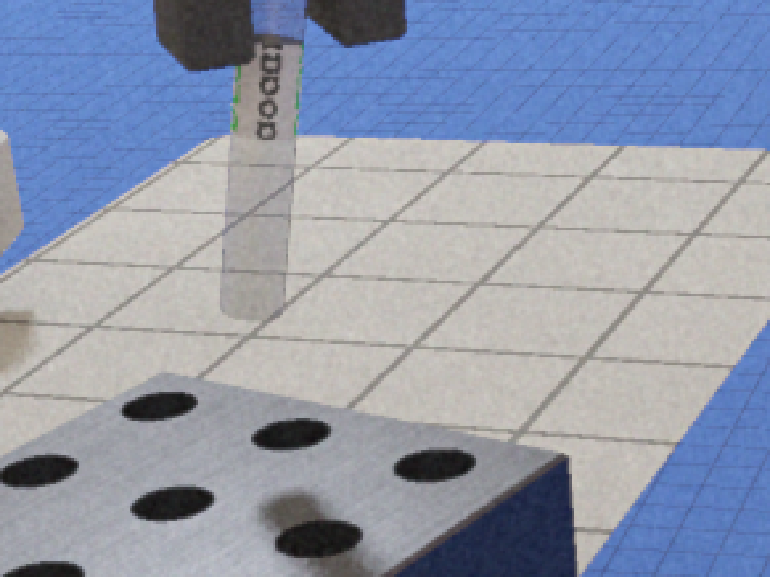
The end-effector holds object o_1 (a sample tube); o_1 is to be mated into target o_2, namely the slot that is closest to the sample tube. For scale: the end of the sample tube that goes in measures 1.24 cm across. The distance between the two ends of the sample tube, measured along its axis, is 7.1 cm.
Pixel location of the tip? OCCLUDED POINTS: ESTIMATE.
(251, 313)

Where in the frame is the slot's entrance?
(291, 434)

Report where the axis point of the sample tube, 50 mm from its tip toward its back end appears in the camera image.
(269, 51)

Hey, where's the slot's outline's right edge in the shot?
(331, 429)

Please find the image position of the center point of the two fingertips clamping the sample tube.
(282, 41)

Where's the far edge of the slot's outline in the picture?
(289, 419)

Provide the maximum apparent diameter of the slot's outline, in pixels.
81 px

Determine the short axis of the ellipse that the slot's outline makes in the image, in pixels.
31 px

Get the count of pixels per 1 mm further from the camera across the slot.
1.9

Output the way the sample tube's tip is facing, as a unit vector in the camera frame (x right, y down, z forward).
[-0.11, 0.93, 0.36]

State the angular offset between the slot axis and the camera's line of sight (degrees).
67°

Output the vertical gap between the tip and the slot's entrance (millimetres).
27.2 mm

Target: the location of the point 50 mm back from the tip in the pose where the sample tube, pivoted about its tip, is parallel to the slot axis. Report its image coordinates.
(216, 56)

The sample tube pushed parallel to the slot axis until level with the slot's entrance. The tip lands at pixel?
(268, 443)

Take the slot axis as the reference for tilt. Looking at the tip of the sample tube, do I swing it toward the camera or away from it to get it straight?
Away

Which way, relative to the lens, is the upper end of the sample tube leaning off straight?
Away from the lens

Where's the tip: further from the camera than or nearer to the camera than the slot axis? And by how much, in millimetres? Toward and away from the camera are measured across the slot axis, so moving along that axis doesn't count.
nearer, 3.0 mm
